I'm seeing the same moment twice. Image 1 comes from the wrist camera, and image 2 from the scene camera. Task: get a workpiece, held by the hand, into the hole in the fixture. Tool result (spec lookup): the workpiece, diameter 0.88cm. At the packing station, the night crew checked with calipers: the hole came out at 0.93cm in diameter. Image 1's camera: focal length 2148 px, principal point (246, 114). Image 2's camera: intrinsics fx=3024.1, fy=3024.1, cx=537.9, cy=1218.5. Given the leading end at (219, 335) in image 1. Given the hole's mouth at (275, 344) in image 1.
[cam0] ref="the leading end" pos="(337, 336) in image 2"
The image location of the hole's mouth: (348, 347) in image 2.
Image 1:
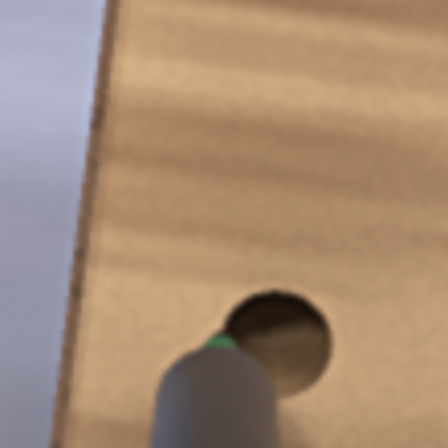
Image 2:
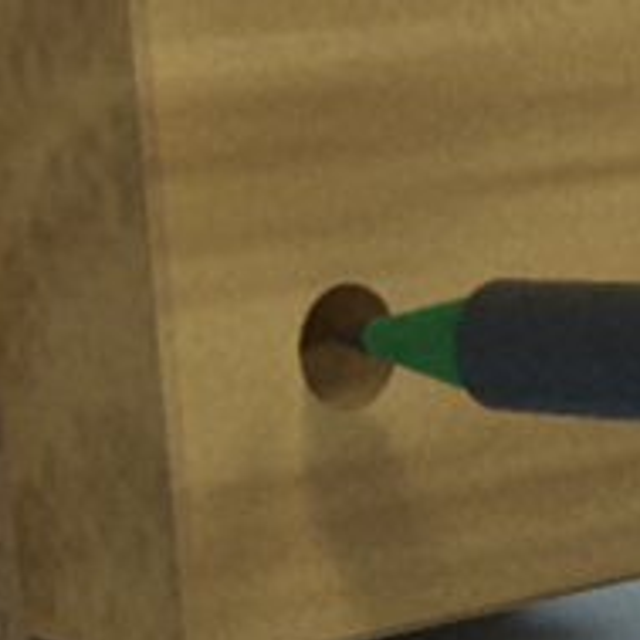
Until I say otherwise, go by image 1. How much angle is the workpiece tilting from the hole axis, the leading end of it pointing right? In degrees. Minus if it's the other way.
-1
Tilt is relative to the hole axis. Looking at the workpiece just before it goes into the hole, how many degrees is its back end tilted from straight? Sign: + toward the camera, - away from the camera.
+2°
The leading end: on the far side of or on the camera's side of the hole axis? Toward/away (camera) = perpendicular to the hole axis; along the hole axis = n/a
camera's side
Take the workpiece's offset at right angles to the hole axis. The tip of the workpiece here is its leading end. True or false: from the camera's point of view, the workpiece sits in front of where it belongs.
True
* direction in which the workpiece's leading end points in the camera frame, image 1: [0.00, -0.16, 0.99]
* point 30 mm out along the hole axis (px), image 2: (613, 383)
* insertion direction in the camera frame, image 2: [-0.64, -0.29, 0.71]
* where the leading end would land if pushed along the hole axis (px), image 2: (296, 331)
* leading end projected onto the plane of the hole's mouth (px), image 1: (221, 316)
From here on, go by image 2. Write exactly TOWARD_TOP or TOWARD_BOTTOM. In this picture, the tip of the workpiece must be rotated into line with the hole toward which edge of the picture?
TOWARD_TOP
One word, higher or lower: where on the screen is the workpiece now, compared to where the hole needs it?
higher
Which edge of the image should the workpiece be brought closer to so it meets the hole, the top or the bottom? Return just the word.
bottom
